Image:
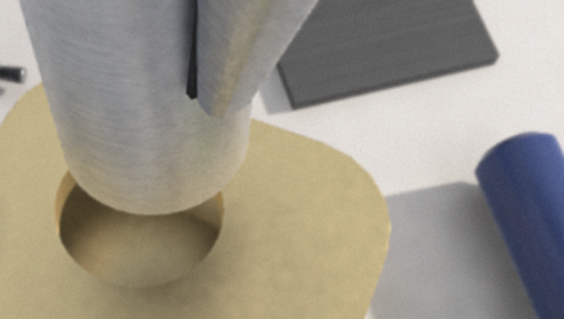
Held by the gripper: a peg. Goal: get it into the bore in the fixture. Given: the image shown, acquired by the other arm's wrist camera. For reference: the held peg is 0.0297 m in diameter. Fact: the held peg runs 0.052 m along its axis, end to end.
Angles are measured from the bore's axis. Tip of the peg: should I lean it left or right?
Left.
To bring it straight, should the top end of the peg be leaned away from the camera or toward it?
Lean it 3.8 degrees toward the camera.
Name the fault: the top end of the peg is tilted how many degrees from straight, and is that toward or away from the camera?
3.8 degrees away from the camera
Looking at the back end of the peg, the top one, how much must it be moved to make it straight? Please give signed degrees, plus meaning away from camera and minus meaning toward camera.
-3.8°
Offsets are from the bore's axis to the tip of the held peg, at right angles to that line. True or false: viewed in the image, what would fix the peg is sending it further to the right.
False
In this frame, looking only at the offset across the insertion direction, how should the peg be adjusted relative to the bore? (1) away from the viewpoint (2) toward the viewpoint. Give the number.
2
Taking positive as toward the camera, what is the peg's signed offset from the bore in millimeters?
-2.1 mm
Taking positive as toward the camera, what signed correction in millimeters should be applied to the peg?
+2.1 mm
